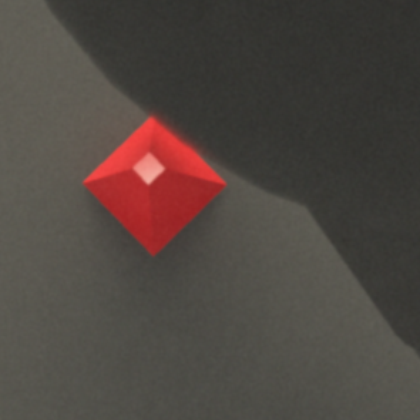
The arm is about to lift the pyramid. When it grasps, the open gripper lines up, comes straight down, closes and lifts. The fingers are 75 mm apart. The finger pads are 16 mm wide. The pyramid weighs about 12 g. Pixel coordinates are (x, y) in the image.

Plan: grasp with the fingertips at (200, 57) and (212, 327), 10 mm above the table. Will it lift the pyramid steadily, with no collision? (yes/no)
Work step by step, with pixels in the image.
Way in: clear.
The fingers overlap it by 22 mm from their tips.
They meet a corner or a slope.
That's too steep for friction to hold.
Answer: no
